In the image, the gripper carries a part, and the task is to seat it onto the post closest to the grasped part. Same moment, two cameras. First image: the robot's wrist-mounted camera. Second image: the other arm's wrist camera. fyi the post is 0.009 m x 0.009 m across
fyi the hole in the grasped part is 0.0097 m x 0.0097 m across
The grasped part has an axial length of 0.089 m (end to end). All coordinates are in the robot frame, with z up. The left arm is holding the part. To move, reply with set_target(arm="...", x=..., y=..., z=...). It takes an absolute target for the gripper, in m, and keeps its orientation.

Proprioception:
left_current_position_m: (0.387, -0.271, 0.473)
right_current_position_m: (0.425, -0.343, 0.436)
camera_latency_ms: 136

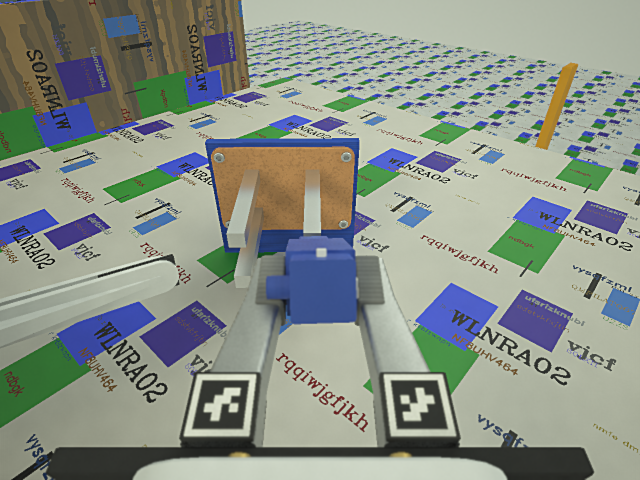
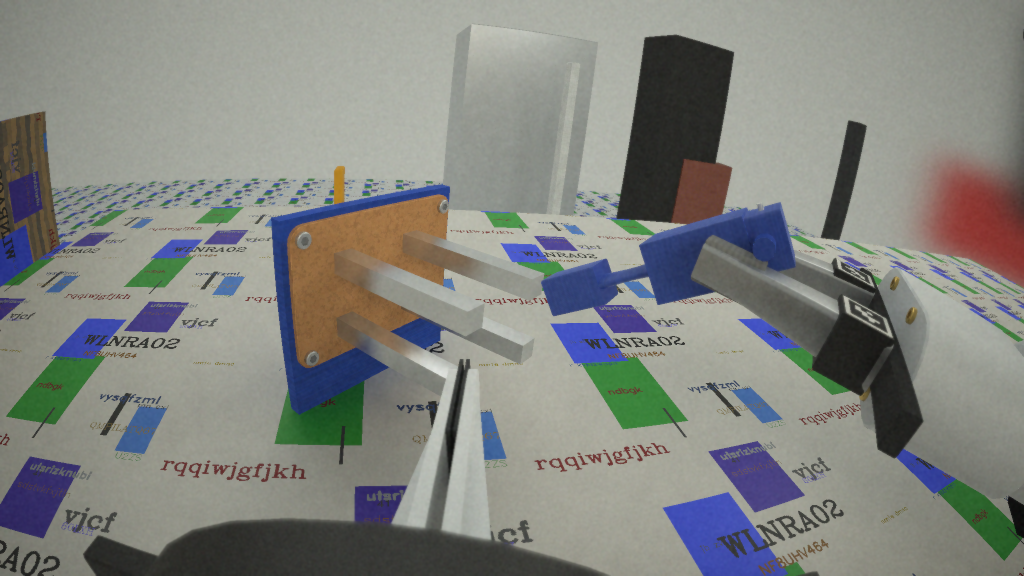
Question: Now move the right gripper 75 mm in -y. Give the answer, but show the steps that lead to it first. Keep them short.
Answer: Now at (0.425, -0.343, 0.436)
Move by (0.000, -0.075, 0.000)
x: 0.425 + 0.000 = 0.425
y: -0.343 - 0.075 = -0.418
z: 0.436 + 0.000 = 0.436
=> set_target(arm="right", x=0.425, y=-0.418, z=0.436)
